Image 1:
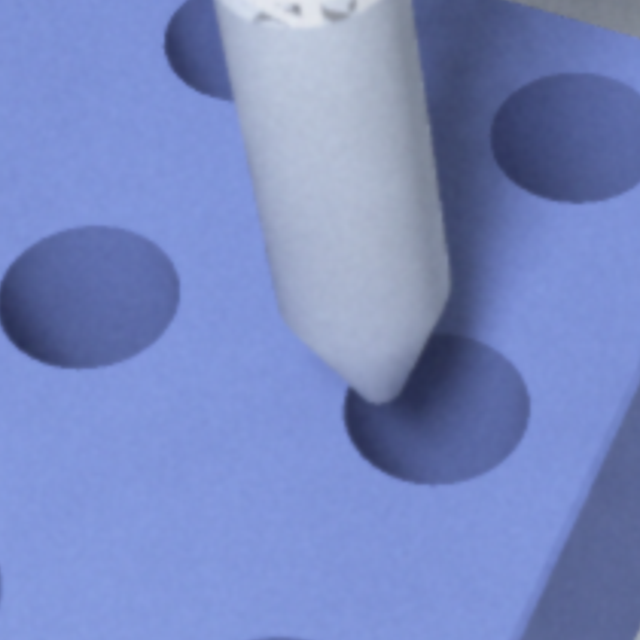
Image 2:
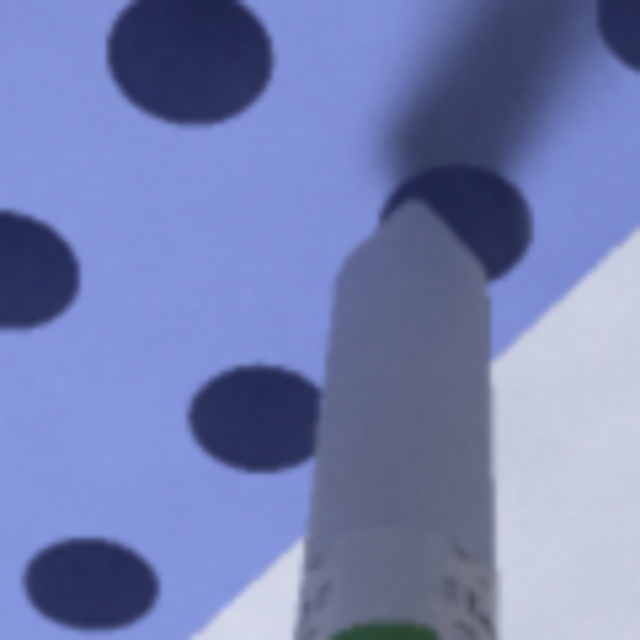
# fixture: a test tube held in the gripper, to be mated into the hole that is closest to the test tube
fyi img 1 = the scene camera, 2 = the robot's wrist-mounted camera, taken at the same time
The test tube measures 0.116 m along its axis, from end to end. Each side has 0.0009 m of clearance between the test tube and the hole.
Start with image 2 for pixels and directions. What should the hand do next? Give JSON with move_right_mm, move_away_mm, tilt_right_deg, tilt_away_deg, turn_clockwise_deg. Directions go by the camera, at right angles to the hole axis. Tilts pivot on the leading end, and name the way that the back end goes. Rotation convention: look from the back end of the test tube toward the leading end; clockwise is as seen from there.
{"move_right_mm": 4.7, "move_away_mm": 3.4, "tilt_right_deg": 3, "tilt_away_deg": 4, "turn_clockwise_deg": 0}
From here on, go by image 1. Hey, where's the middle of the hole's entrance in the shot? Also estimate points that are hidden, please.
(436, 408)
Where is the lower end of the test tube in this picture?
(380, 386)
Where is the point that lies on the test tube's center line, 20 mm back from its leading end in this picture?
(357, 252)
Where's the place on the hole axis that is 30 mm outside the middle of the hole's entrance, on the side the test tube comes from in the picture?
(428, 215)
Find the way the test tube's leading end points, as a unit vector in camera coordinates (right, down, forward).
[0.04, 0.68, 0.74]
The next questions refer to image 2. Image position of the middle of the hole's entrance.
(455, 229)
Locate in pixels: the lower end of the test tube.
(414, 216)
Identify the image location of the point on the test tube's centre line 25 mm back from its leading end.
(408, 354)
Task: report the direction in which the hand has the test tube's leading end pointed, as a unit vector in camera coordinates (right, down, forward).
[0.04, -0.42, 0.91]
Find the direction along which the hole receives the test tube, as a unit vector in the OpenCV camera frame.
[-0.01, -0.48, 0.88]
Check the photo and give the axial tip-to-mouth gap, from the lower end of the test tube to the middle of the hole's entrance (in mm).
1.5
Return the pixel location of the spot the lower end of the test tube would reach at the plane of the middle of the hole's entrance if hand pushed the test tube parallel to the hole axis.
(414, 208)
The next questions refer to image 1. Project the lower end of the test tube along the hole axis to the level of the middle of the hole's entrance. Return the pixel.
(381, 395)
